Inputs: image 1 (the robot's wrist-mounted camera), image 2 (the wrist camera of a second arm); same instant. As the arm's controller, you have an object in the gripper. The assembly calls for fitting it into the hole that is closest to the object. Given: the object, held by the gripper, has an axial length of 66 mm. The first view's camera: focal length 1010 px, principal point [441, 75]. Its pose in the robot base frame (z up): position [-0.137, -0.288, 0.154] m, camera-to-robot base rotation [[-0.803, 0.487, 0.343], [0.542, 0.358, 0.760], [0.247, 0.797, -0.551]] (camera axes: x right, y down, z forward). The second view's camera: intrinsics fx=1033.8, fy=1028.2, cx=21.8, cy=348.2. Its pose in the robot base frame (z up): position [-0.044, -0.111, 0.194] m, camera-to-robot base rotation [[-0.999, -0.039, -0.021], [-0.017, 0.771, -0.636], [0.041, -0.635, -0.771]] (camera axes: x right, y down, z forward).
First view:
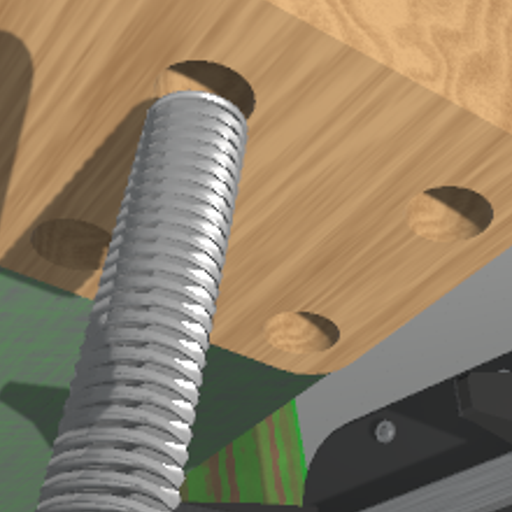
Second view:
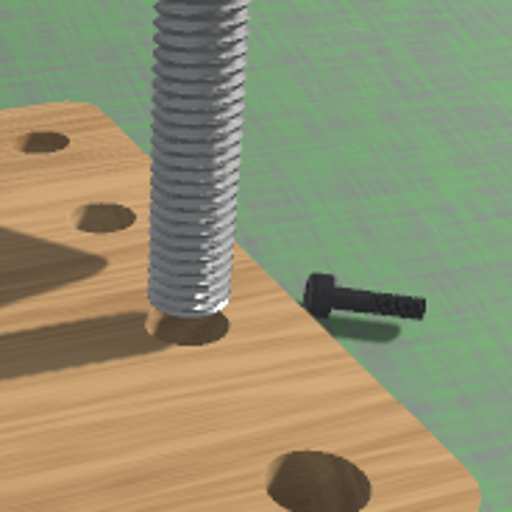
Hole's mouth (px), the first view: [204, 96]
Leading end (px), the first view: [198, 122]
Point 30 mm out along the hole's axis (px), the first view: [154, 311]
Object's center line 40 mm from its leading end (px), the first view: [122, 450]
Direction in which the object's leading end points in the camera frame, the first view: [0.00, -0.69, 0.72]
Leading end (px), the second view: [188, 298]
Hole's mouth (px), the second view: [187, 323]
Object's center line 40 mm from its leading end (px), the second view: [202, 16]
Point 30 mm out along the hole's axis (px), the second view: [196, 127]
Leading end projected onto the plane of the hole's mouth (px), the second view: [187, 323]
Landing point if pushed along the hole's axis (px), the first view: [204, 96]
